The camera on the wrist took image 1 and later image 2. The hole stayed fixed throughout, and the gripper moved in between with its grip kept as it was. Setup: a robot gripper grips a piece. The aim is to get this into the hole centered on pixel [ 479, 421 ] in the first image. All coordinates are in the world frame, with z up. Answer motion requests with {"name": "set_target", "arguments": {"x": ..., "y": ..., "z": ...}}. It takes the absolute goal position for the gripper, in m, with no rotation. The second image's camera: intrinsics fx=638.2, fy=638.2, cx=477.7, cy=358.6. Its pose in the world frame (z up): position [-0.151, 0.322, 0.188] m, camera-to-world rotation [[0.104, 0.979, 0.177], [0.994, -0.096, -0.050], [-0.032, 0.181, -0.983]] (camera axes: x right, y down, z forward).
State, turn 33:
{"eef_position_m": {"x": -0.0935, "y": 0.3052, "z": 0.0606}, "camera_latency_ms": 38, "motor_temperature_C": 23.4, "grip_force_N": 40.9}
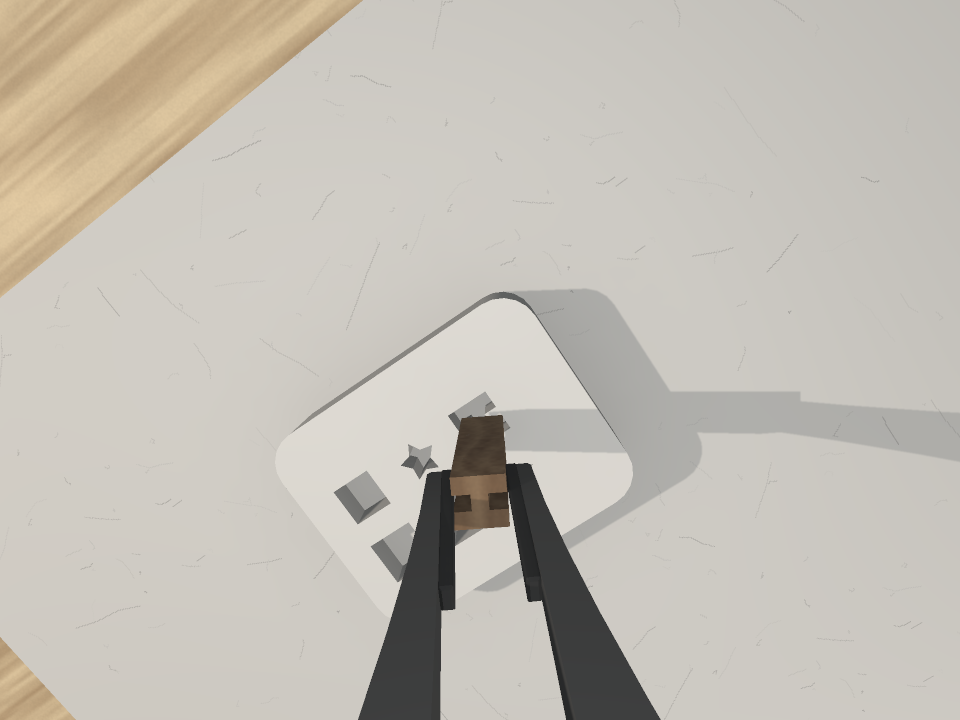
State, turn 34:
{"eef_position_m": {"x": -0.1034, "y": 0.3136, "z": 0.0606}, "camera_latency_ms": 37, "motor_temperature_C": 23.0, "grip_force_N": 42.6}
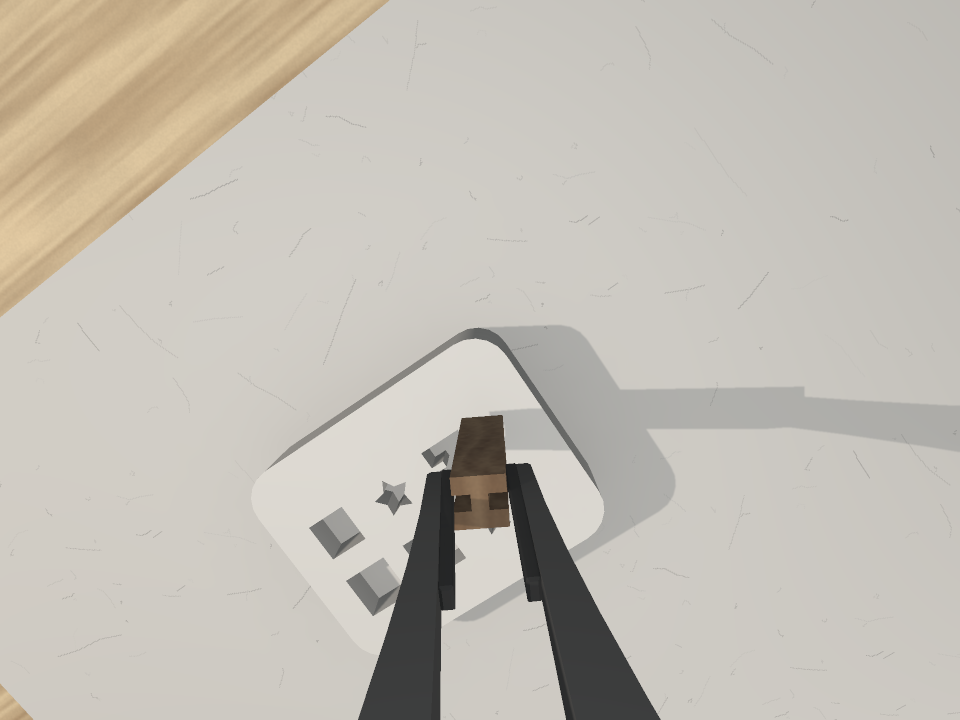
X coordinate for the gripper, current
-0.1034
